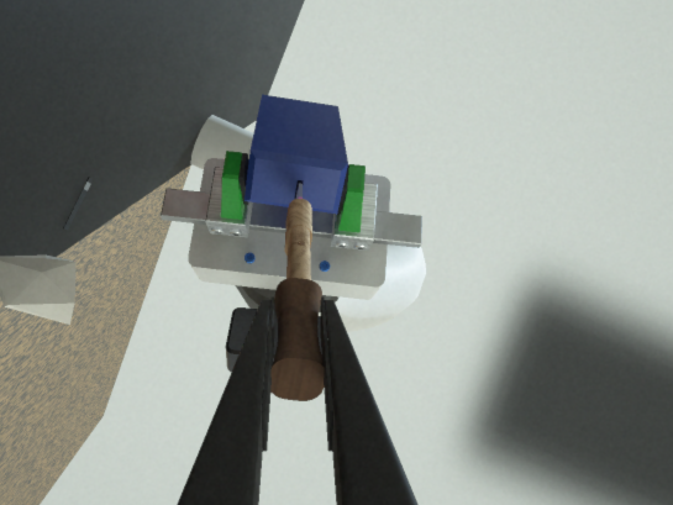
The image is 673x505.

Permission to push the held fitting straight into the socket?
Yes. It's lined up and straight, so slide it straight in.
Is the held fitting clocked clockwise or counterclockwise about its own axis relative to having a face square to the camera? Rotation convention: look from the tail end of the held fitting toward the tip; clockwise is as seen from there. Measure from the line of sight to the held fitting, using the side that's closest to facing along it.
clockwise
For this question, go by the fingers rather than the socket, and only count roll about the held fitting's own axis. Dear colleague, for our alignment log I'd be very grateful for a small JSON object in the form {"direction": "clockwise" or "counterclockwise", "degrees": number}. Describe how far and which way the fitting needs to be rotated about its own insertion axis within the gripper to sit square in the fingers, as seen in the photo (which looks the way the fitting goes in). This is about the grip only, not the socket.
{"direction": "counterclockwise", "degrees": 9}
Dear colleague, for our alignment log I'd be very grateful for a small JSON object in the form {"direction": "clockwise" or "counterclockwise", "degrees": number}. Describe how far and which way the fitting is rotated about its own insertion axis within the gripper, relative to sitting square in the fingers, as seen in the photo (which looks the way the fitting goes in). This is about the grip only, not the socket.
{"direction": "clockwise", "degrees": 9}
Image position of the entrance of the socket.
(298, 190)
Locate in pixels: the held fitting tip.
(298, 192)
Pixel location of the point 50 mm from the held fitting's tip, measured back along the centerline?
(298, 273)
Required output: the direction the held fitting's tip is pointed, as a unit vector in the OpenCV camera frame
[0.01, -0.50, 0.86]
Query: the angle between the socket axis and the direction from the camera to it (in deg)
26°
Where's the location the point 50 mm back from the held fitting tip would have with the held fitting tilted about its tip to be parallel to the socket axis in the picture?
(297, 273)
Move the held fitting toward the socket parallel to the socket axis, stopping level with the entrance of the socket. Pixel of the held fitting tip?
(298, 190)
